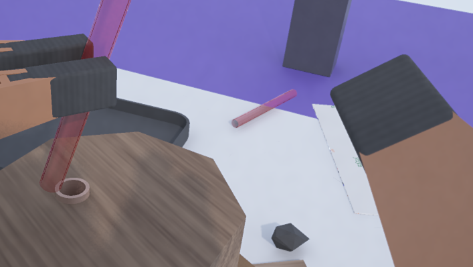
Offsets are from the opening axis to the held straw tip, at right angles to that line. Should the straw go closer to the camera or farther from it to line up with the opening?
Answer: Farther
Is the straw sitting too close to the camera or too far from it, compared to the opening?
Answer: Too close
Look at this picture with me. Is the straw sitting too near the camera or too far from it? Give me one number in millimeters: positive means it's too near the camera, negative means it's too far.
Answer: +8 mm
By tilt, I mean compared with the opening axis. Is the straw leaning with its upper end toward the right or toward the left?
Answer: Its upper end is leaning toward the right.
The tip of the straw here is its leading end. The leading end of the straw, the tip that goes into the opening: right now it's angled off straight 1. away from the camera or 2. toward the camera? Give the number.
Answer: 1
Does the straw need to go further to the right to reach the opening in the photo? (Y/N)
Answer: Y
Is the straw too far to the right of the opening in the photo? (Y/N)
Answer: N
